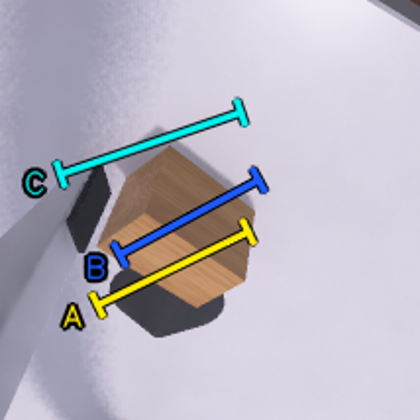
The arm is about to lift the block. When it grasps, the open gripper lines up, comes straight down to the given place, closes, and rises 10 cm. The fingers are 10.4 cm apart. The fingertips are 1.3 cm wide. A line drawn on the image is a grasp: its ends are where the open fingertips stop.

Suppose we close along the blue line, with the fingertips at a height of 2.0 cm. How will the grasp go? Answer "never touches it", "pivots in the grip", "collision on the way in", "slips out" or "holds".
holds
